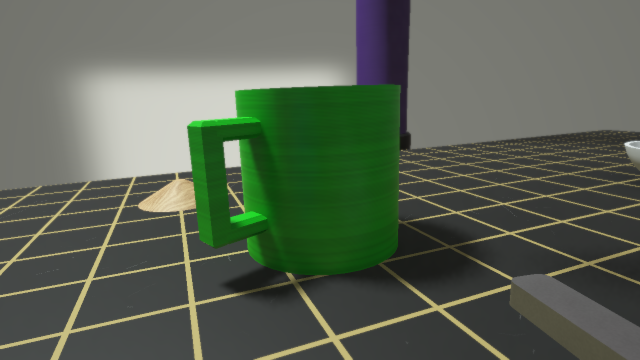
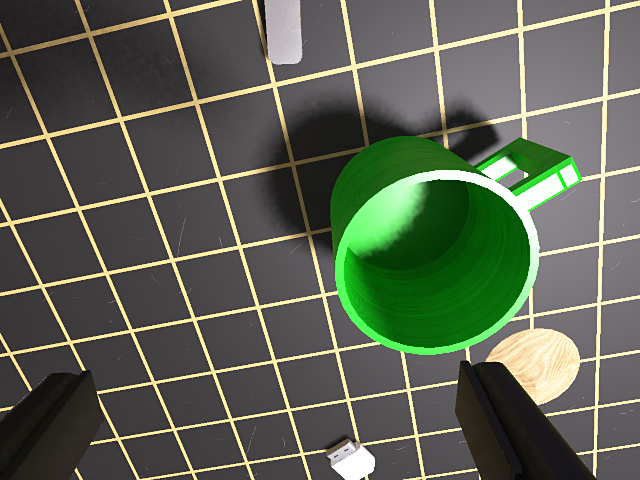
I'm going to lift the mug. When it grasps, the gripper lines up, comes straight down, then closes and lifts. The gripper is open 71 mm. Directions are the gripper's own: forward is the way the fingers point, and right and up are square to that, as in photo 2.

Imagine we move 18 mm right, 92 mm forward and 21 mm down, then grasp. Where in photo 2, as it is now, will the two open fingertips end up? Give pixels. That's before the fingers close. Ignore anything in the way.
(257, 277) and (432, 273)

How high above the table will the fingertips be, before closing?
86 mm

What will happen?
The fingers miss it, and close on air.
